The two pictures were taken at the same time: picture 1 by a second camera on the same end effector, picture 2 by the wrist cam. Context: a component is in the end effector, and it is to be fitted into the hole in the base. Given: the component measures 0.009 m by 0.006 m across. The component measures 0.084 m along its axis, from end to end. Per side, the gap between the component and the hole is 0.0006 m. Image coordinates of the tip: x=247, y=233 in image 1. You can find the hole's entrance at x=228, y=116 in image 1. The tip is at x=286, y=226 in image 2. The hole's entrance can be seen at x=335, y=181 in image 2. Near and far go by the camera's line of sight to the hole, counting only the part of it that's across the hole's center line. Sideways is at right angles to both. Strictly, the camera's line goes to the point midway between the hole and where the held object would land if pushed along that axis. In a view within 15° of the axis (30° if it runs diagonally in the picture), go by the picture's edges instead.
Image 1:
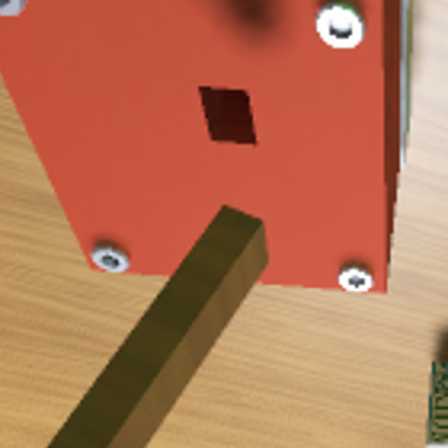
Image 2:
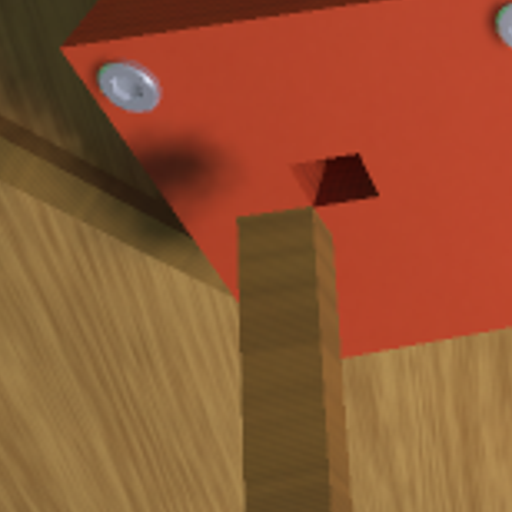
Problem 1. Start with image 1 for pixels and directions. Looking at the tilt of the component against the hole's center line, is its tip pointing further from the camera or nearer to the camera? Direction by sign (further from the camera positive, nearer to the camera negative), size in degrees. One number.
-8
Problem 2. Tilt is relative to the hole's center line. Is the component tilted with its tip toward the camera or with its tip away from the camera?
It's tilted 8° with its tip toward the camera.
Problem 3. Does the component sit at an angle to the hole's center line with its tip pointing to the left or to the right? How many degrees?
18° right
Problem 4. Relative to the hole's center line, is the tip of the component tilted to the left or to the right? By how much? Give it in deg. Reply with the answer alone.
18° right
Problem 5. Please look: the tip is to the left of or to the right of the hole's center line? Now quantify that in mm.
6.2 mm right
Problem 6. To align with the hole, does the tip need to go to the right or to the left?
Left
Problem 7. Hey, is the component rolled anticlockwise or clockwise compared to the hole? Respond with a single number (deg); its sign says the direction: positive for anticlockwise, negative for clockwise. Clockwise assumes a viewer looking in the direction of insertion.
-4
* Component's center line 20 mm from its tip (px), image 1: x=171, y=342
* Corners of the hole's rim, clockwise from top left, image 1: x=197, y=85, x=247, y=90, x=257, y=145, x=210, y=141
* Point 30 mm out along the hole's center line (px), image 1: x=190, y=269
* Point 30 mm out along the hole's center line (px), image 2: x=302, y=299
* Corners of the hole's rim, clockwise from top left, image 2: x=288, y=164, x=358, y=153, x=380, y=196, x=312, y=207
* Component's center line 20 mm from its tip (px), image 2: x=292, y=357
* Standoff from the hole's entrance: 22.9 mm
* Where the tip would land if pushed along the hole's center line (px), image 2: x=313, y=141
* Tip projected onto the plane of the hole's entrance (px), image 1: x=271, y=120
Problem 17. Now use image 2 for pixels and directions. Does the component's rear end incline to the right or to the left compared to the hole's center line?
Right
